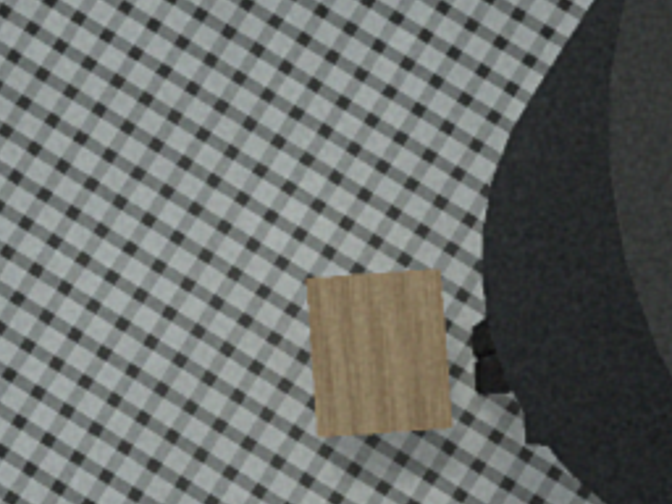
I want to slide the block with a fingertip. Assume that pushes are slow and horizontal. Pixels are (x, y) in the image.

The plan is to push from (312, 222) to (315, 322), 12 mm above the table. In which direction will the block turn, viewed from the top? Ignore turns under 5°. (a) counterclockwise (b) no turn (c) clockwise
a
